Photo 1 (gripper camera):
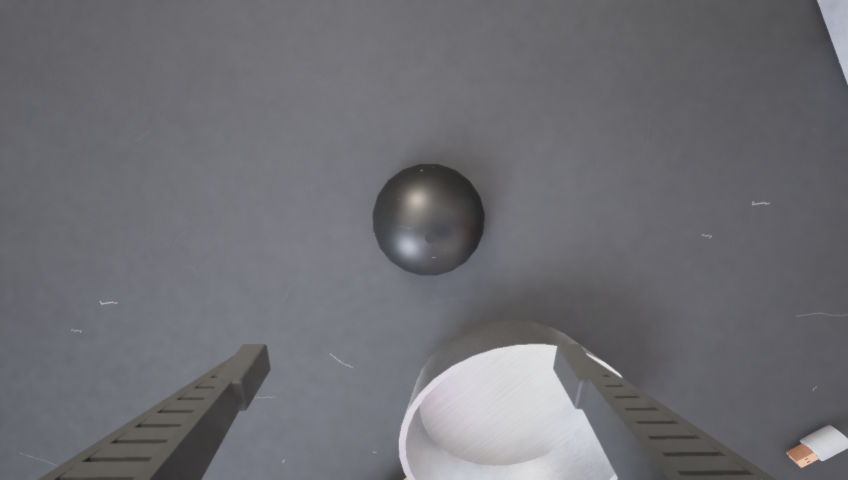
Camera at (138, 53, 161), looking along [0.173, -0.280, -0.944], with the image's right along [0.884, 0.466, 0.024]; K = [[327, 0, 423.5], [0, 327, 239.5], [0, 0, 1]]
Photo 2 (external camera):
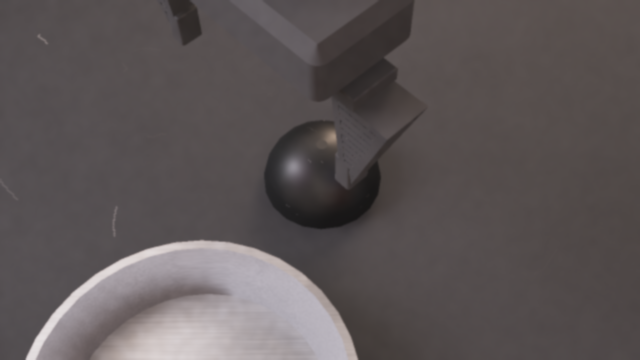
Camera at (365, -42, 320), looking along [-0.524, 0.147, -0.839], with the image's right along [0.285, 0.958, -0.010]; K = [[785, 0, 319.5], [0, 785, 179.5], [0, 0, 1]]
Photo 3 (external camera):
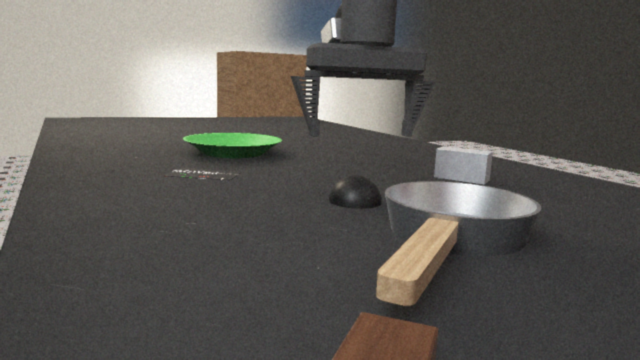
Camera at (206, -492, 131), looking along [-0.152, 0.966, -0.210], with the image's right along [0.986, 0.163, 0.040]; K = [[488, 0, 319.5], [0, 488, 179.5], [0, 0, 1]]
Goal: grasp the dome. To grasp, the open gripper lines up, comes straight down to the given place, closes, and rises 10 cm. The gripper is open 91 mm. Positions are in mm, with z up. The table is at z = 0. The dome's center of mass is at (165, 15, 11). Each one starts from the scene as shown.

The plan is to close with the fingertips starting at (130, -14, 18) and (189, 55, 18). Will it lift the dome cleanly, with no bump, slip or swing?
No

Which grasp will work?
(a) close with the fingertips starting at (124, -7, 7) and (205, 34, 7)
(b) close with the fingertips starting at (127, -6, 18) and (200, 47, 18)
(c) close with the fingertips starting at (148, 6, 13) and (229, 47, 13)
(a)
